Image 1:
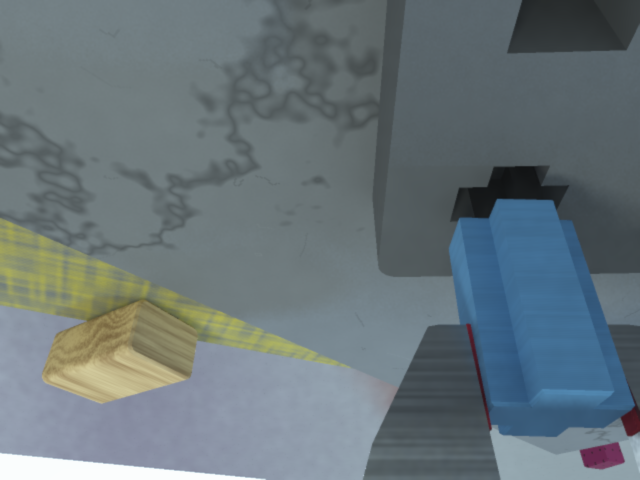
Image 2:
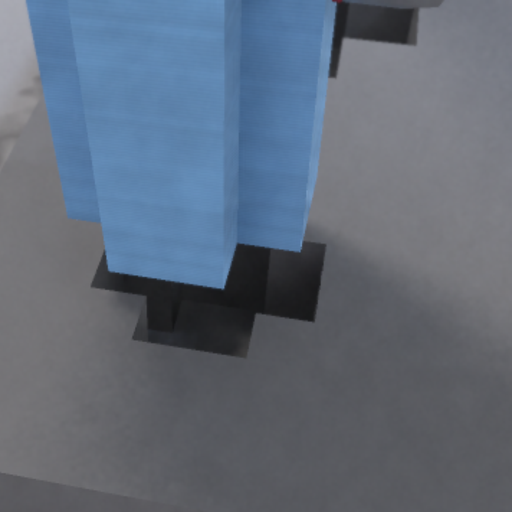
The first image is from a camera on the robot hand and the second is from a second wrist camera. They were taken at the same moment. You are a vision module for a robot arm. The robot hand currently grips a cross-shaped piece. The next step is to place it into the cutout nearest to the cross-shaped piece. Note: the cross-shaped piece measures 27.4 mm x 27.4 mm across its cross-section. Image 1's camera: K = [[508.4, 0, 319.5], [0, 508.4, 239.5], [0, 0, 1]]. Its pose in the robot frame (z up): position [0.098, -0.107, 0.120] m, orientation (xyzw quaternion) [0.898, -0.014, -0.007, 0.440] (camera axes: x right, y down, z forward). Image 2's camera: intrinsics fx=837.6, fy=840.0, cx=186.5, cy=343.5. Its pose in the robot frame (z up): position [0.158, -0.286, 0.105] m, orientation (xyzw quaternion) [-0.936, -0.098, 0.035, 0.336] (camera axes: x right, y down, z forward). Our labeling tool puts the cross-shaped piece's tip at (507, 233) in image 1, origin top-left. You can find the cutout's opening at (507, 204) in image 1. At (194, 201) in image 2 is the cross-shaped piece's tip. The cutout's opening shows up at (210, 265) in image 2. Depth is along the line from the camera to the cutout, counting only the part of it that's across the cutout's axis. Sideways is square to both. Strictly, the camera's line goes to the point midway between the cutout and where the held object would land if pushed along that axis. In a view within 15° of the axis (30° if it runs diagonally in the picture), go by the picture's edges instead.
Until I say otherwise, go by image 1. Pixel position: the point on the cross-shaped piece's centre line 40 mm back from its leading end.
(543, 384)
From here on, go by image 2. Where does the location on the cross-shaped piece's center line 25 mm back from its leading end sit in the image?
(187, 4)
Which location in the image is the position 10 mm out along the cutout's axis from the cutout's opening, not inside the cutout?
(212, 205)
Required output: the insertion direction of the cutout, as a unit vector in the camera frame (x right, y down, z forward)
[0.00, 0.64, 0.77]
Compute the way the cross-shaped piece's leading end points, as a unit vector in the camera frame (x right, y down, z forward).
[0.03, 0.63, 0.78]
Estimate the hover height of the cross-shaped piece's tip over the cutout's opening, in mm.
10 mm
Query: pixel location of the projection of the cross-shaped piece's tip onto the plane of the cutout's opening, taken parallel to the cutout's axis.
(193, 261)
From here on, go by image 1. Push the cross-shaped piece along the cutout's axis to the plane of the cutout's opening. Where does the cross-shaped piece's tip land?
(498, 203)
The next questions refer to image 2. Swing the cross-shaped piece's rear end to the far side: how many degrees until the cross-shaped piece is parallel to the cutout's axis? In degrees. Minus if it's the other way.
1
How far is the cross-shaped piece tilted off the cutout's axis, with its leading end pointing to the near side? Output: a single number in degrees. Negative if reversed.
-1
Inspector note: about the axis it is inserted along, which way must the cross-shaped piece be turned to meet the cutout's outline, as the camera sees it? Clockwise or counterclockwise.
counterclockwise
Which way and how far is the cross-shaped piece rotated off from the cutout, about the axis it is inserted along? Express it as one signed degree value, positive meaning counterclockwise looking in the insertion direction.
-2°
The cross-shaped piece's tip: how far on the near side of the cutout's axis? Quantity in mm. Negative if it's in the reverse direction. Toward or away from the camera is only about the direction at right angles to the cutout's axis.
-1
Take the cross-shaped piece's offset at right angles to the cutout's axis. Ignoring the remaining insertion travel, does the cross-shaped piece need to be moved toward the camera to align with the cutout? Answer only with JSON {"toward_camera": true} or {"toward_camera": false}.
{"toward_camera": true}
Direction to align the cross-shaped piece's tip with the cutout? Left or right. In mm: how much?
right, 2 mm
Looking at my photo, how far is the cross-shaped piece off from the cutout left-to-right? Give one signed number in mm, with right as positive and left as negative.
-2 mm
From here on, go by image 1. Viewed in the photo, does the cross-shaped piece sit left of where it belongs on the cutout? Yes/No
Yes
